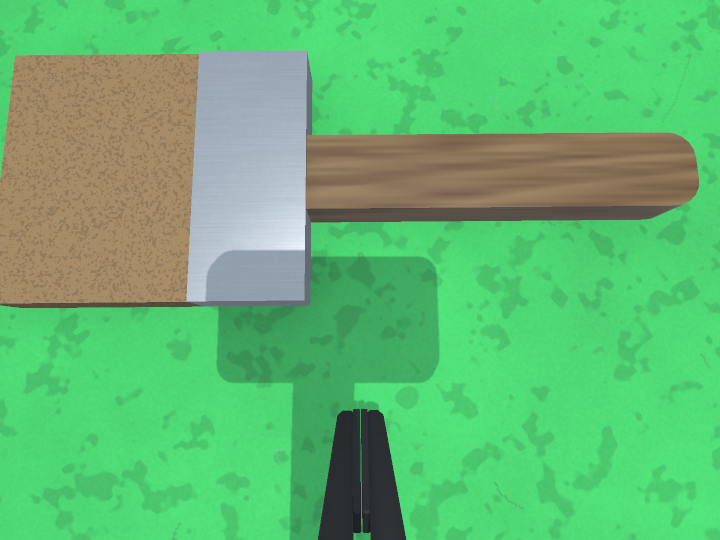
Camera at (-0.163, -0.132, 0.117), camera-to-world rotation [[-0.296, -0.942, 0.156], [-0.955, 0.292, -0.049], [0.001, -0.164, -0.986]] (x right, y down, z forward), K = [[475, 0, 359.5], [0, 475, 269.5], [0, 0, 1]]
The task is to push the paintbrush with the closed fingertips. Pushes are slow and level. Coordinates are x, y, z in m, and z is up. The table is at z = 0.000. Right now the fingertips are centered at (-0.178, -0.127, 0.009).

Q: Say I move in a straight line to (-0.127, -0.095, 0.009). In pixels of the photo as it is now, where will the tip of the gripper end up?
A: (166, 247)

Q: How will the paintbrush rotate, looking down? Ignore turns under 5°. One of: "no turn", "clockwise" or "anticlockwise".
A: clockwise

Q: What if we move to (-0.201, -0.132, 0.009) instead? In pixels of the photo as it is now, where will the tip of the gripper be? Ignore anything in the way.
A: (414, 522)
